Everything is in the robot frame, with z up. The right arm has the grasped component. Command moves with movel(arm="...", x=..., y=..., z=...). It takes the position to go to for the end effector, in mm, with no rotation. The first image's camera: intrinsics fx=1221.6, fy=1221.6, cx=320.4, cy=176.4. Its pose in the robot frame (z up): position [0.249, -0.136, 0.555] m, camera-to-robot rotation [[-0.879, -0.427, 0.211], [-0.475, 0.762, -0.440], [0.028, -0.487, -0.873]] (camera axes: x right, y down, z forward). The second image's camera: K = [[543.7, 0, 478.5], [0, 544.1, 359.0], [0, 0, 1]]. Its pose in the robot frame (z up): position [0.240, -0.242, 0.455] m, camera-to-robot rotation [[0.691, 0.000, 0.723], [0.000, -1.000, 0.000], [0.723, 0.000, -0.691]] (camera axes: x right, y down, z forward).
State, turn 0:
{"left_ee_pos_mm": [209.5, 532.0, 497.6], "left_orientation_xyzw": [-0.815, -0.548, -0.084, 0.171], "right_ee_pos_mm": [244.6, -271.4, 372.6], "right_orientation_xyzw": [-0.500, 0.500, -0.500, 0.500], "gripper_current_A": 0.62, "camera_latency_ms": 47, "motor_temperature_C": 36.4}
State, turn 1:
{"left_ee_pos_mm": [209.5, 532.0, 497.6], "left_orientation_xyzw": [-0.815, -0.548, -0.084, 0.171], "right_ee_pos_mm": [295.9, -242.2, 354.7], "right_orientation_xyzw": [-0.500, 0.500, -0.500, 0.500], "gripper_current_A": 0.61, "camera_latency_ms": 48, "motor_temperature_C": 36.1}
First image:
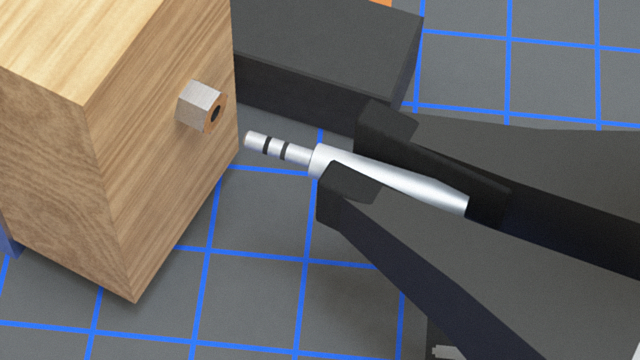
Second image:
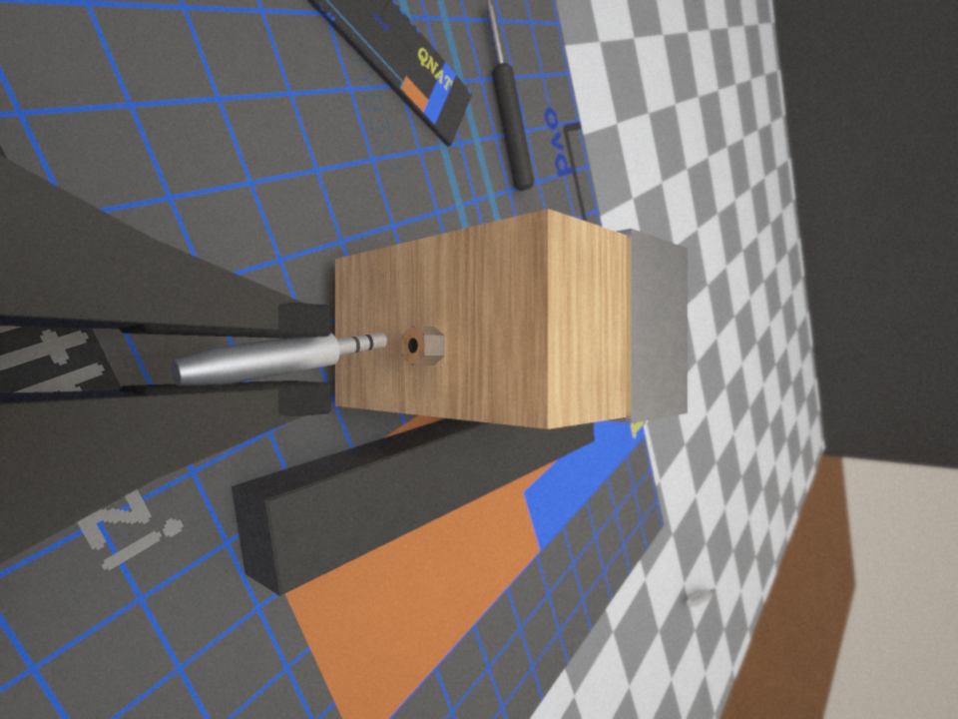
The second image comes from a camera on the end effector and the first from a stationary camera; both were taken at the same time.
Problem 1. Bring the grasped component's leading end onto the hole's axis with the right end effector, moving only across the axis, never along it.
movel(arm="right", x=295.9, y=-243.4, z=356.3)
